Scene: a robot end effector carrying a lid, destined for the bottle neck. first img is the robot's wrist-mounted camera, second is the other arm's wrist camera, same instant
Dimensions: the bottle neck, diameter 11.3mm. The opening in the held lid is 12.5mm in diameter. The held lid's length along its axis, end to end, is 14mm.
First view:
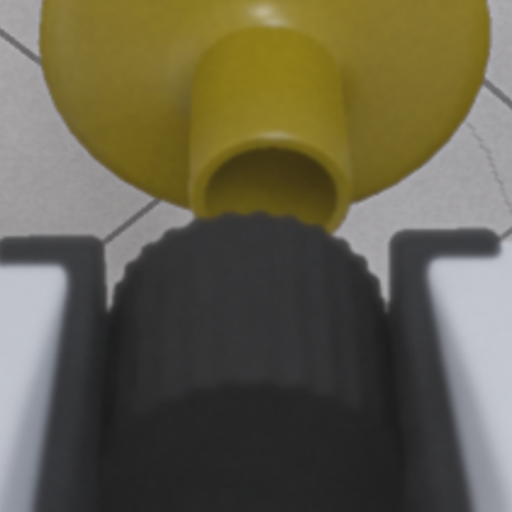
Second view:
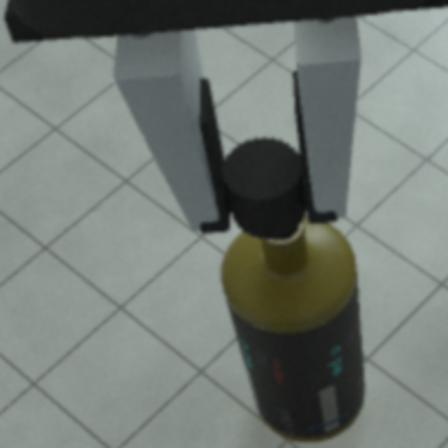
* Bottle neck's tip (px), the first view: [270, 199]
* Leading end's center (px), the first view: [247, 317]
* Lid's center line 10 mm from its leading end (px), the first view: [250, 439]
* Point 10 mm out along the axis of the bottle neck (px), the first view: [274, 303]
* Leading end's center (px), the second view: [269, 208]
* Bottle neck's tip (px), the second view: [280, 225]
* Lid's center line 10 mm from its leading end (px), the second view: [264, 179]
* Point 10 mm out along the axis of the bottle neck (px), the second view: [276, 198]
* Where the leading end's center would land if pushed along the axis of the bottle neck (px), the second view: [274, 232]
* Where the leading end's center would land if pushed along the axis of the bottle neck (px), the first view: [245, 221]

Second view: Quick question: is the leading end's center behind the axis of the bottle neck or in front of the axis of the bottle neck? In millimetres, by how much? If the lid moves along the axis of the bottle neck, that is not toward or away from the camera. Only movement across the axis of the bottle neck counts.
In front, 1.8 mm

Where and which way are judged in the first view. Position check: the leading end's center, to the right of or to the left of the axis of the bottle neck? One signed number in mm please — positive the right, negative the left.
-1.8
